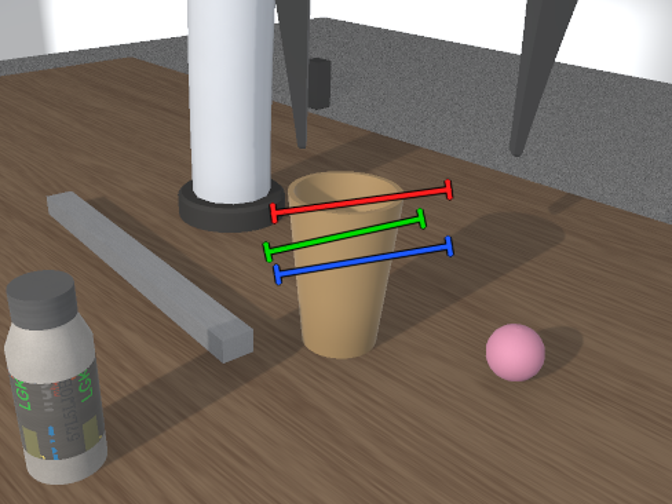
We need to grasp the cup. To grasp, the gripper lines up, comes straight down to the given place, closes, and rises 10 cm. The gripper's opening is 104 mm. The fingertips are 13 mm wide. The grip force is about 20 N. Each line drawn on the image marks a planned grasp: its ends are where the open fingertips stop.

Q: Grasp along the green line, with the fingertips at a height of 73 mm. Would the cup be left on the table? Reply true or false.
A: false
